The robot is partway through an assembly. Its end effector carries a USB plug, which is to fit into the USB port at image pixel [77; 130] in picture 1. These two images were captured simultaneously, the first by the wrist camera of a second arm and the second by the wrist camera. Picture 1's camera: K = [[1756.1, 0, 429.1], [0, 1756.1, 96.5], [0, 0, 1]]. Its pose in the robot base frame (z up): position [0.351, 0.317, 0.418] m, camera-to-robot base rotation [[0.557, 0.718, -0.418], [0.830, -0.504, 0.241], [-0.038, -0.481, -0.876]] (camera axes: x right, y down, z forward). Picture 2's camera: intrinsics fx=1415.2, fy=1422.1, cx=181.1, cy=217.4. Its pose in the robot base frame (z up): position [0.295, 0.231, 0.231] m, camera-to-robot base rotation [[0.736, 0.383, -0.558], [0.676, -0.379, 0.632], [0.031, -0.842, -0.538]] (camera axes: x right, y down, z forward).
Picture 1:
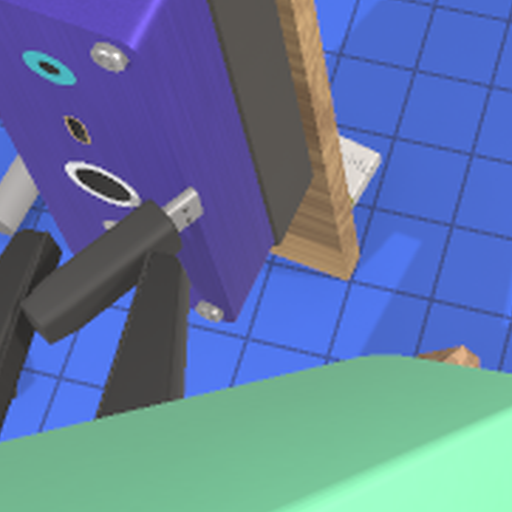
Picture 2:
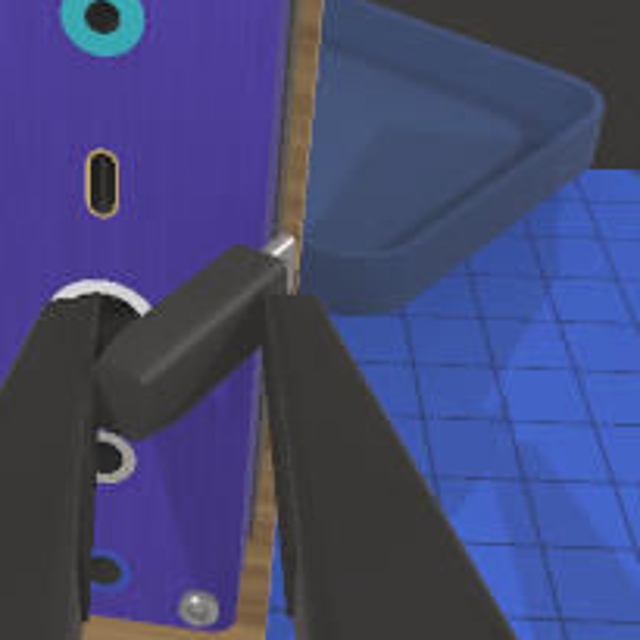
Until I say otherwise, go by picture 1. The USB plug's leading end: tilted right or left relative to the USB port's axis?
Right

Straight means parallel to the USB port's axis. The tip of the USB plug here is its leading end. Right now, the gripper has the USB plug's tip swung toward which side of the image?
Right

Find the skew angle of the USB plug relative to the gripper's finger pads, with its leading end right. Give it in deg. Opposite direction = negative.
+34
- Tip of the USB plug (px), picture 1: (197, 199)
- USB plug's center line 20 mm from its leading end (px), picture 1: (109, 267)
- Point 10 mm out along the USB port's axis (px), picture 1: (51, 176)
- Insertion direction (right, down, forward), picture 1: [0.38, -0.82, 0.43]
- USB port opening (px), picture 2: (102, 183)
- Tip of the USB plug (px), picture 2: (286, 262)
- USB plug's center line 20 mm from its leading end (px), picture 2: (200, 334)
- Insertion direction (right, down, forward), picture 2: [0.15, -0.53, 0.84]
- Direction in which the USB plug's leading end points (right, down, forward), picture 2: [0.55, -0.39, 0.74]
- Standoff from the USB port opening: 2.0 mm
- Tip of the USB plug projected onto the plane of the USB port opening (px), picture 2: (288, 253)
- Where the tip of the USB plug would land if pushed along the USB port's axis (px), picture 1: (201, 190)
